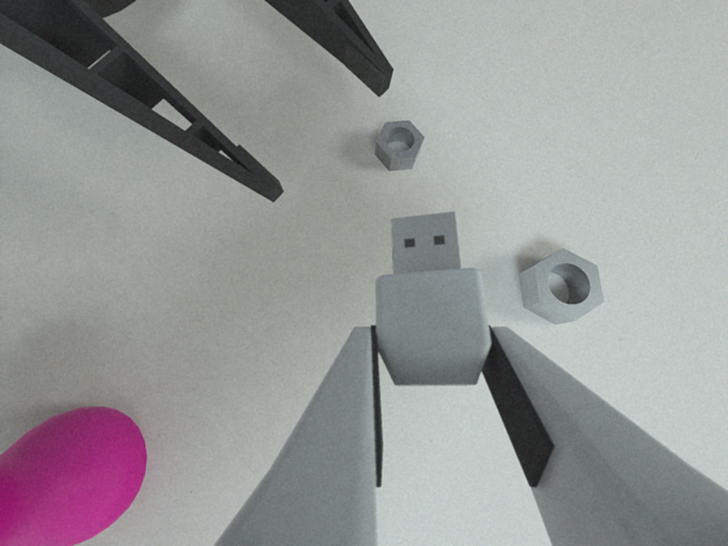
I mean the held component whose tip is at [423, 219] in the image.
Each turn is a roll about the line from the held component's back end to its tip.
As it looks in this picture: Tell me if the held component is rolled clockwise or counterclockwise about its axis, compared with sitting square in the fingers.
Counterclockwise
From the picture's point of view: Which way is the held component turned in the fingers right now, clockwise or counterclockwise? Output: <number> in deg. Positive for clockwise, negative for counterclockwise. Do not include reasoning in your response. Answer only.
-13.1
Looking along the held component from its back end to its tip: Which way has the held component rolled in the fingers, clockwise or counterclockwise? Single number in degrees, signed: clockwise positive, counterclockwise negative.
-13.1
